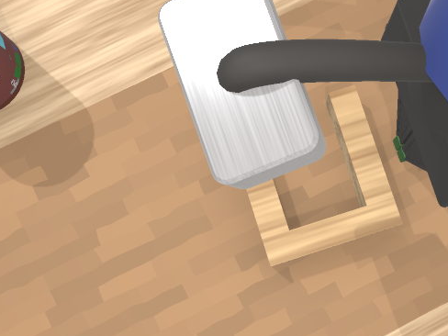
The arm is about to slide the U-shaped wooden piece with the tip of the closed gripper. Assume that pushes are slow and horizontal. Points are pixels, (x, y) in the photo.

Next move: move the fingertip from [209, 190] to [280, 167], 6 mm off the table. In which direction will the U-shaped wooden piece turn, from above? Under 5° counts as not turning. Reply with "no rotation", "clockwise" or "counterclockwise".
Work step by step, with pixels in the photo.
In the photo, it goes mostly right.
The center of mass is at [316, 188].
The push's line passes above the center of mass.
Pushing right, above the center of mass, turns it clockwise.
Answer: clockwise
